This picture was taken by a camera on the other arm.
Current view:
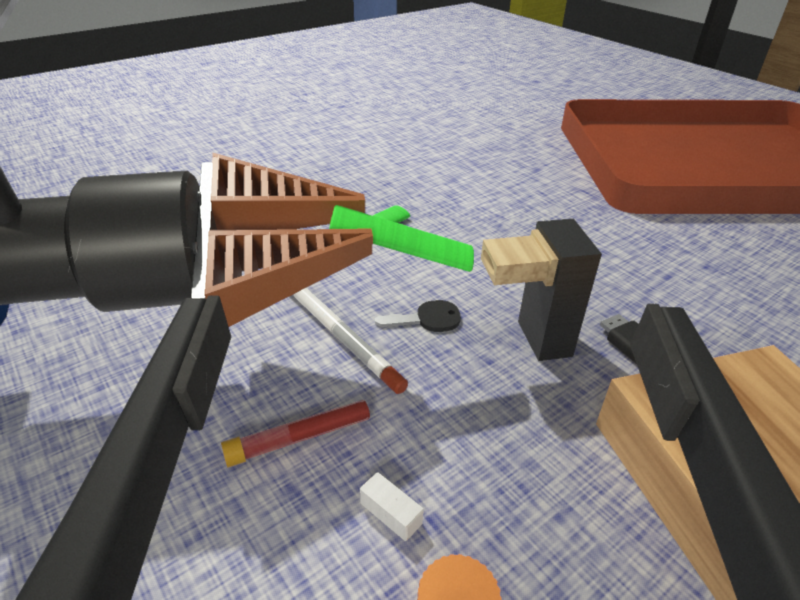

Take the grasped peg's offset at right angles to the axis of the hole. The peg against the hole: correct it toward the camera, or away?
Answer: toward the camera
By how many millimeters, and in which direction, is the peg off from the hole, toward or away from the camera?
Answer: 3.6 mm away from the camera
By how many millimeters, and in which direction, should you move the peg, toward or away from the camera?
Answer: 3.6 mm toward the camera
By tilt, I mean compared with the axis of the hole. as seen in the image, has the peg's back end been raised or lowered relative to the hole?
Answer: it's been raised.
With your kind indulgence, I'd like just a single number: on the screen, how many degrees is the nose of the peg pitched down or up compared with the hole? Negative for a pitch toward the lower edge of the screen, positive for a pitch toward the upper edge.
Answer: -21°
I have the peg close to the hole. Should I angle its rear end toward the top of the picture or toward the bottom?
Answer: Bottom
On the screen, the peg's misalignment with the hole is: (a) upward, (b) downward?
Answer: (a) upward
